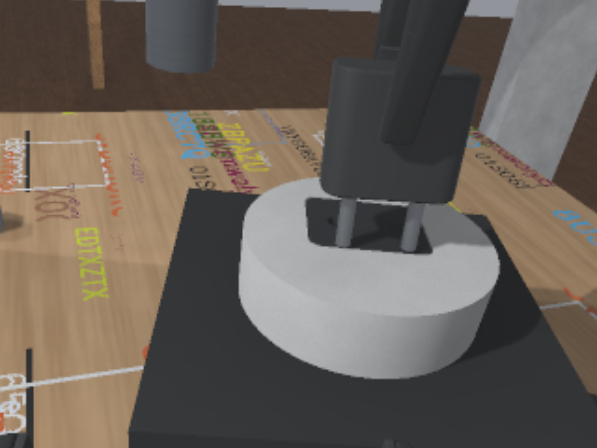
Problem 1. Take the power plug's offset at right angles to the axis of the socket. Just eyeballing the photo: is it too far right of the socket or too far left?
It's too far right.

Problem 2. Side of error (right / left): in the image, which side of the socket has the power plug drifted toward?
Right

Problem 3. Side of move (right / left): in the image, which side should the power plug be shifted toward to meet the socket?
Left

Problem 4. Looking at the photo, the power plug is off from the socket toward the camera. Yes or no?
Yes

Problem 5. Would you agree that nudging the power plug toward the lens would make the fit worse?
Yes

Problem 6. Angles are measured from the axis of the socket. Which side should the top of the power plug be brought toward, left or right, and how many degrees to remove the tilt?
Right, 3°

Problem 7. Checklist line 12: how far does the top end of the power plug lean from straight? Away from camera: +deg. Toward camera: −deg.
6°
